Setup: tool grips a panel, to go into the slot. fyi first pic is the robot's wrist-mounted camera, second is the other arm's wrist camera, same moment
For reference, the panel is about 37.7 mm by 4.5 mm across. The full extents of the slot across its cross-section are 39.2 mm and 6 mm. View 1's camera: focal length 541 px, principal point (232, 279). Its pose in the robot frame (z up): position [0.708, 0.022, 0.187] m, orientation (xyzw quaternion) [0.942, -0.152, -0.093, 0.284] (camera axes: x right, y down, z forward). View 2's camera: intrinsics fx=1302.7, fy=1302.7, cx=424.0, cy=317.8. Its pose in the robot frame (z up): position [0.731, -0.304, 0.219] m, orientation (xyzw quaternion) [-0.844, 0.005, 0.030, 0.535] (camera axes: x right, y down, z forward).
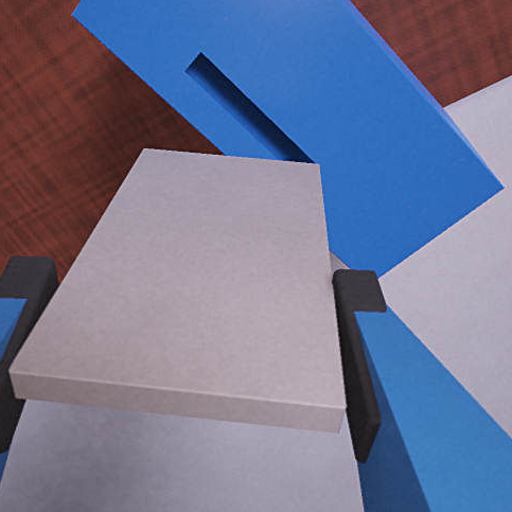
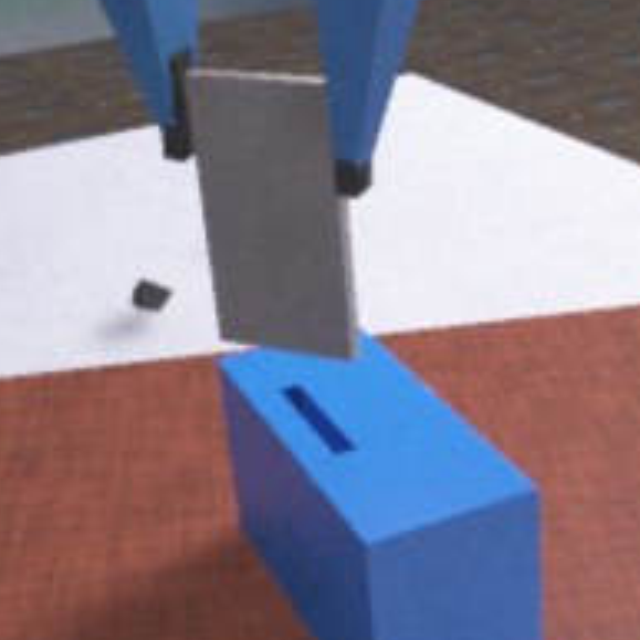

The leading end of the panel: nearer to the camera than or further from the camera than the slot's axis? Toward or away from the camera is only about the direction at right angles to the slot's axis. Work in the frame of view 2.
Nearer
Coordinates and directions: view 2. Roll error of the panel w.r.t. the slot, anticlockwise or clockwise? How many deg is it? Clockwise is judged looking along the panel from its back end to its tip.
39° anticlockwise
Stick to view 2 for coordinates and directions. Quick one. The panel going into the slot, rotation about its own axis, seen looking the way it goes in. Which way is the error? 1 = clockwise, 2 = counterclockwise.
2
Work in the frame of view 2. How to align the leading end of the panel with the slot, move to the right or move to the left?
Right
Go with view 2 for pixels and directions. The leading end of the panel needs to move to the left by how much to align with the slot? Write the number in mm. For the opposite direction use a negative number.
-4.8
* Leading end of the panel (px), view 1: (230, 165)
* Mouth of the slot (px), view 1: (253, 120)
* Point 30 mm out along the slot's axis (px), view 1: (244, 168)
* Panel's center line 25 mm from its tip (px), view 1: (217, 220)
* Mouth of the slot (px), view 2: (316, 417)
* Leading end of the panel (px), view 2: (289, 348)
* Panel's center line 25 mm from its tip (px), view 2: (278, 254)
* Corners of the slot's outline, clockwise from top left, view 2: (278, 389), (299, 384), (357, 448), (335, 455)
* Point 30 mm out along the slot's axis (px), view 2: (305, 311)
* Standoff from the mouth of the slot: 20.9 mm
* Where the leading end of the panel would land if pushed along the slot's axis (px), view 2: (297, 422)
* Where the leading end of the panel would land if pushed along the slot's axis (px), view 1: (238, 132)
